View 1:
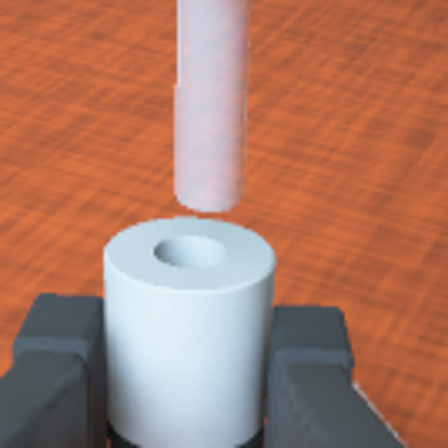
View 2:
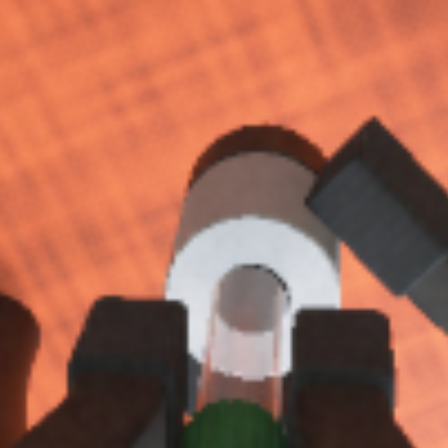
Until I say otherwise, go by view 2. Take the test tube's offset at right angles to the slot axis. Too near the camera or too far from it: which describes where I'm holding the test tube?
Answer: Too near the camera.
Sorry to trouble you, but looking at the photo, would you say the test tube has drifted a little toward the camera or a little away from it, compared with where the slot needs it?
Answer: toward
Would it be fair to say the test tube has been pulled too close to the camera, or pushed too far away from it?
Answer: pulled
